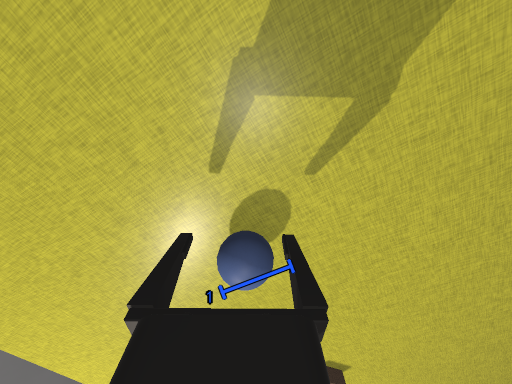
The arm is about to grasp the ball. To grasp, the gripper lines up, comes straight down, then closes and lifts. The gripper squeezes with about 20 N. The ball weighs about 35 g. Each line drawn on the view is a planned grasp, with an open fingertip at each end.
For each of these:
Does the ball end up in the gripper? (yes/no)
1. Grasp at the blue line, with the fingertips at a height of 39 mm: no
